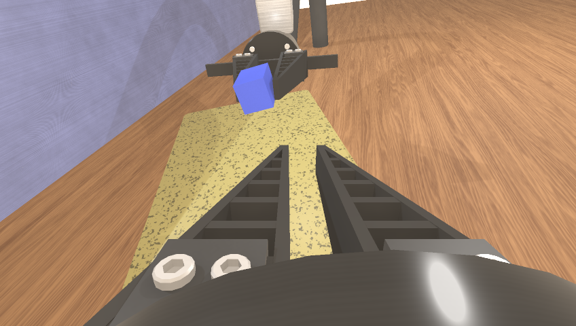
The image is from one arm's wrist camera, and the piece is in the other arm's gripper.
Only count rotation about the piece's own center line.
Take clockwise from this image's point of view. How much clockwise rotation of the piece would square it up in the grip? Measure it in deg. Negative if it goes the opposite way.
11

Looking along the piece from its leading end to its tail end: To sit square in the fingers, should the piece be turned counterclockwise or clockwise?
clockwise
